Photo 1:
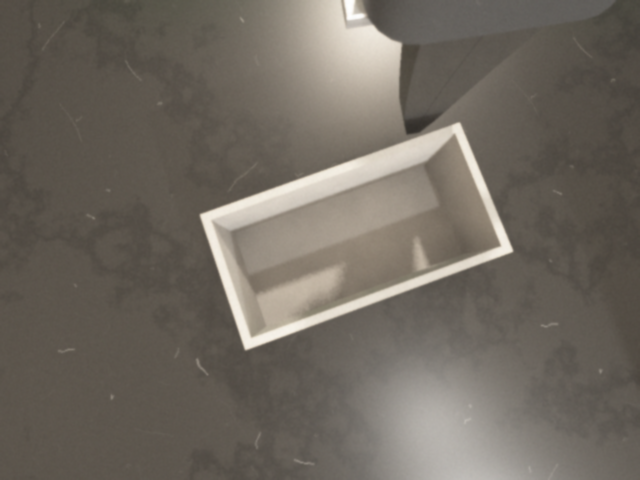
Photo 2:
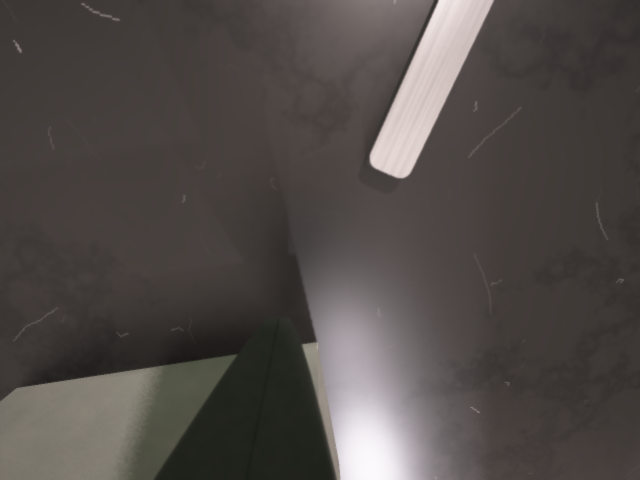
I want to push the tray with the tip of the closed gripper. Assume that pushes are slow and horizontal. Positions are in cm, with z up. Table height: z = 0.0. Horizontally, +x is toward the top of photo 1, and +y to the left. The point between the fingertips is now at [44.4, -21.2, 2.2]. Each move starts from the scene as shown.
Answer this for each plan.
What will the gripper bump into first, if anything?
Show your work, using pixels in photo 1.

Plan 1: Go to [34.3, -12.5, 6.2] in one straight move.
Path of the gripper's tip: [409, 122] to [243, 303]
Height above the table: 2.2 cm to 6.2 cm
After 1.9 cm, a finger hits the tray at [424, 134].
Answer: The tray

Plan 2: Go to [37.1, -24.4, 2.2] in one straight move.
Path of the gripper's tip: [409, 122] to [469, 248]
Height above the table: 2.2 cm to 2.2 cm
After 0.9 cm, a finger hits the tray at [458, 123].
Answer: The tray

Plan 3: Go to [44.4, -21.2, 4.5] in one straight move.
Path of the gripper's tip: [409, 122] to [419, 104]
Height above the table: 2.2 cm to 4.5 cm
Nothing is in the way.
Answer: Nothing
